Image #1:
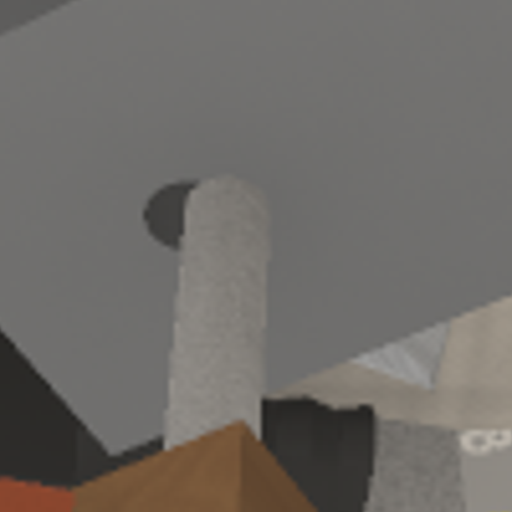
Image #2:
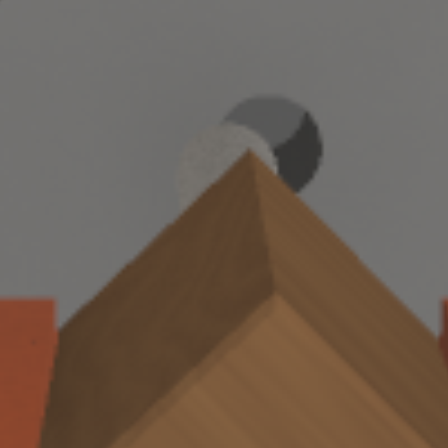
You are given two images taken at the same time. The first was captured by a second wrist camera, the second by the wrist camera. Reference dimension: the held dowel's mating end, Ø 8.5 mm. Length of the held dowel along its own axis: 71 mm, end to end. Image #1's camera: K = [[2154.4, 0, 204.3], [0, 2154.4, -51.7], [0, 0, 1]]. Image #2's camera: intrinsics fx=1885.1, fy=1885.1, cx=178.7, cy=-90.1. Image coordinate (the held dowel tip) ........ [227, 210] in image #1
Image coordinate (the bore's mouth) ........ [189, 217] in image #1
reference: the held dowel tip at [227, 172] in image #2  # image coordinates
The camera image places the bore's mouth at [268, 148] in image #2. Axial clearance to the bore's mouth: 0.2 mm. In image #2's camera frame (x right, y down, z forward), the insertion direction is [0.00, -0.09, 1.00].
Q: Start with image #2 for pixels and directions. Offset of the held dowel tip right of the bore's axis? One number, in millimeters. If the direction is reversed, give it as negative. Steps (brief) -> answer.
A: Tip at [227, 172], bore at [268, 148]
Gap along the axis ≈ 0.2 mm
Pushed straight in, it lands at [227, 171]
Its miss has a component of 40.8 px left
Scale that way ≈ 11.66 px/mm
Offset = 40.8 / 11.66 = 3.5 mm
=> -3.5
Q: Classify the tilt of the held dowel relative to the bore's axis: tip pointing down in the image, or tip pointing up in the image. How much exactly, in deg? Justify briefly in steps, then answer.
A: Tip at [227, 172]
50 mm back along its center line: [252, 384]
If it were straight, that would be at [250, 367]
The difference has a component of 17.2 px down in the image
At about 16.39 px/mm, that's 17.2 / 16.39 = 1.0 mm
Its rear end leans asin(1.0 / 50) = 1° that way, so its tip points up in the image
=> 1 degree up
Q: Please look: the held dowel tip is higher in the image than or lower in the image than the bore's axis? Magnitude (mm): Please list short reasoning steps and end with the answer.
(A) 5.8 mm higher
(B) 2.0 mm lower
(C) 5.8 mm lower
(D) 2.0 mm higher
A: Tip at [227, 172], bore at [268, 148]
Gap along the axis ≈ 0.2 mm
Pushed straight in, it lands at [227, 171]
Its miss has a component of 23.4 px down in the image
Scale that way ≈ 11.46 px/mm
Offset = 23.4 / 11.46 = 2.0 mm
=> B
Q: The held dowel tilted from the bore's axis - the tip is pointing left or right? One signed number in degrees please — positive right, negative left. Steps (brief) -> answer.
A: Tip at [227, 172]
50 mm back along its center line: [252, 384]
If it were straight, that would be at [250, 367]
The difference has a component of 2.1 px right
At about 16.85 px/mm, that's 2.1 / 16.85 = 0.1 mm
Its rear end leans asin(0.1 / 50) = 0° that way
=> 0
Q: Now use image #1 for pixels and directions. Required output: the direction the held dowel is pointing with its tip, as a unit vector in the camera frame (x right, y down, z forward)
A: [0.05, -0.53, 0.84]
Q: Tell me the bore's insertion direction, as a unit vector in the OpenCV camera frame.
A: [0.05, -0.55, 0.83]
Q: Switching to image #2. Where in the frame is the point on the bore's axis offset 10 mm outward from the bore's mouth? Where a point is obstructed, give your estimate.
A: [274, 175]
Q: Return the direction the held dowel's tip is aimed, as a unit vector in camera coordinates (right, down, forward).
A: [0.00, -0.11, 0.99]
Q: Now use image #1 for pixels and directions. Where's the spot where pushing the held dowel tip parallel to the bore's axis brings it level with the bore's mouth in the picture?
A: [227, 209]
